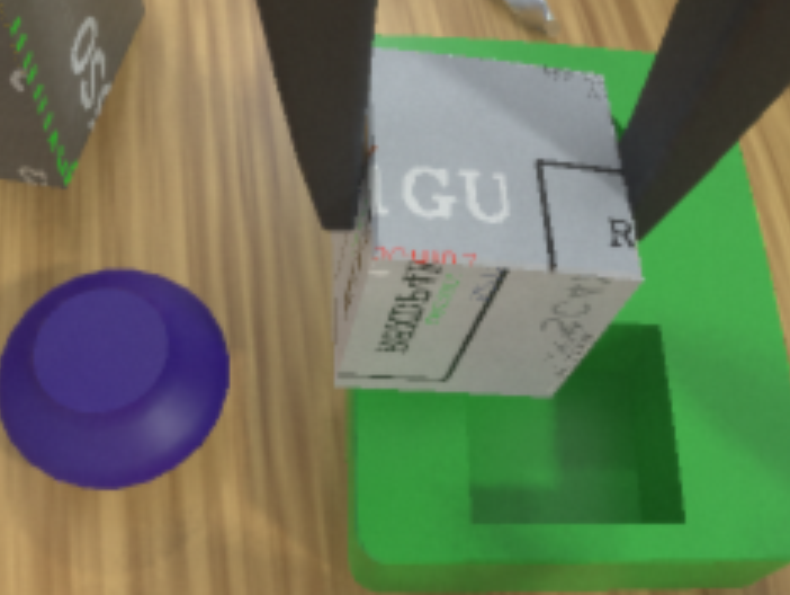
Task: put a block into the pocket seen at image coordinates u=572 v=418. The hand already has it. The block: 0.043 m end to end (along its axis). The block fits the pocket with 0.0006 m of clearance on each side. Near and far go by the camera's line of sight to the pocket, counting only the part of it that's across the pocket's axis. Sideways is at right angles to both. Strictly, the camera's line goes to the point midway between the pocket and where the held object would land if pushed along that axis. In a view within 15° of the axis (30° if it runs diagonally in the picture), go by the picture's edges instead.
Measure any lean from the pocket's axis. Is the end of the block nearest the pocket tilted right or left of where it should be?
left
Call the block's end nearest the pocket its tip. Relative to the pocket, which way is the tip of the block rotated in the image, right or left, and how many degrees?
Left, 4 degrees
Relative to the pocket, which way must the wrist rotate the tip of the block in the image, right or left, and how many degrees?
Right, 4 degrees
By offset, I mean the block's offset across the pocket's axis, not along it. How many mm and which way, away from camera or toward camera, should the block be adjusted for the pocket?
8.2 mm toward the camera.
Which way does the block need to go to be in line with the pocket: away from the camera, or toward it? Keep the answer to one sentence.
It needs to go toward the camera.
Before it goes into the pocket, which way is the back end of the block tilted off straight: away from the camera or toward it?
The back end is tilted 3° away from the camera.
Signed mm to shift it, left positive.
-31.0 mm
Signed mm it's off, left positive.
31.0 mm
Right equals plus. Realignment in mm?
31.0 mm
